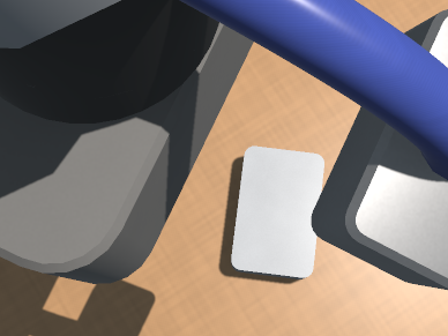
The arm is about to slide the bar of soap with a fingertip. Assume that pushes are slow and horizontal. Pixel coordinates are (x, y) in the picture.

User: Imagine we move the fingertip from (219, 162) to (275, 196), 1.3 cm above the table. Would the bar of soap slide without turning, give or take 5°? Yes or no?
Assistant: No
